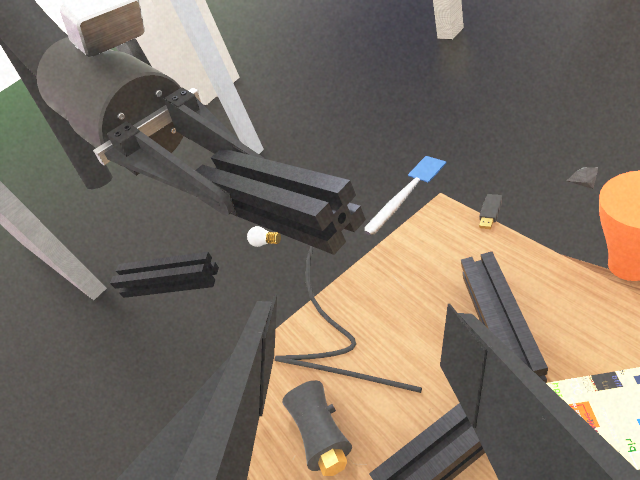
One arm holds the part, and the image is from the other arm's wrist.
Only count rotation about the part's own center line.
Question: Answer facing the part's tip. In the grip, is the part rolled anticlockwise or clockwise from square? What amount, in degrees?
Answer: anticlockwise, 4°
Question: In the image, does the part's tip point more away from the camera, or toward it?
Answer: toward
